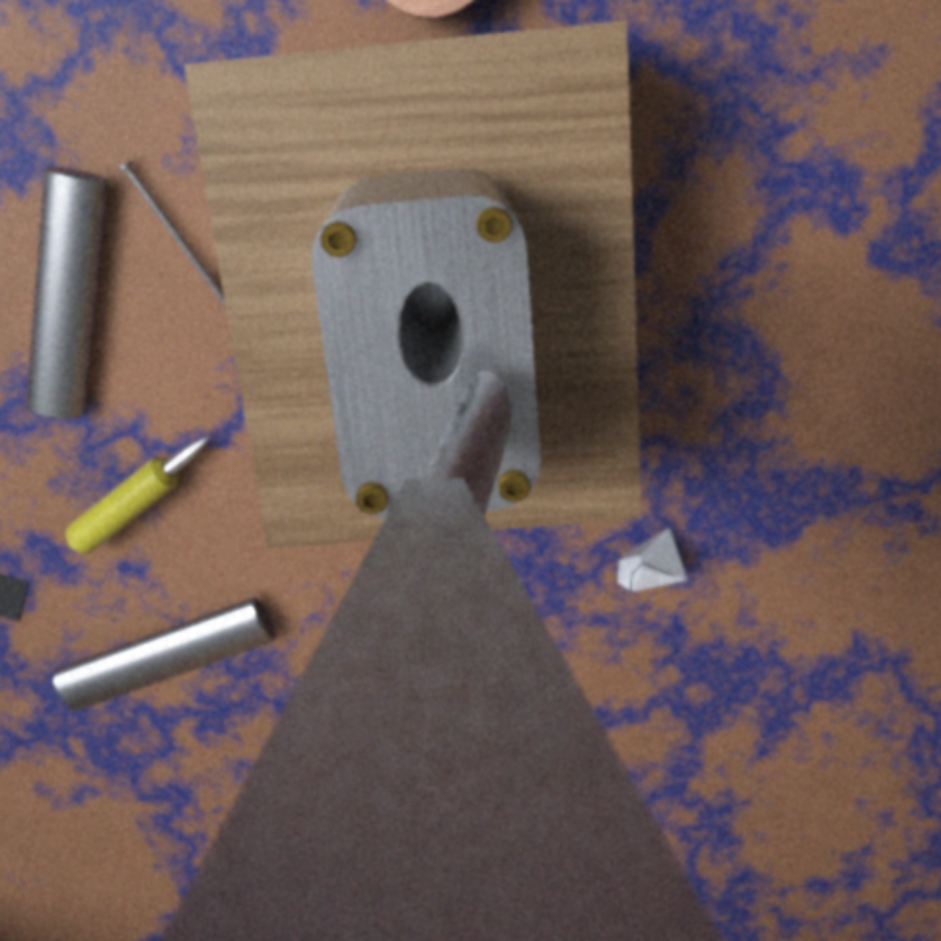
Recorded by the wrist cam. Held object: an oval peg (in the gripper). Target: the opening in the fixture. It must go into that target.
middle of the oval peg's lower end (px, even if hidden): (486, 414)
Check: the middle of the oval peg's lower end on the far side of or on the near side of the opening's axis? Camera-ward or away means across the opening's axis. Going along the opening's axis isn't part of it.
far side
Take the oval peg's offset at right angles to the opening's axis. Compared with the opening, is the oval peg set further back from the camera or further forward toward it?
Further back
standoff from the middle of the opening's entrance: 7.1 mm
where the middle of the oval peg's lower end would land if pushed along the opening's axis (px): (484, 399)
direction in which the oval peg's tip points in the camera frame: [0.21, -0.26, 0.94]
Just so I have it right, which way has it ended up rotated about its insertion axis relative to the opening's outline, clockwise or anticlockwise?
Clockwise
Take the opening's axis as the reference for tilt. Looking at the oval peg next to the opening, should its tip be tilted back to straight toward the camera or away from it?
Its tip should be tilted back toward the camera.
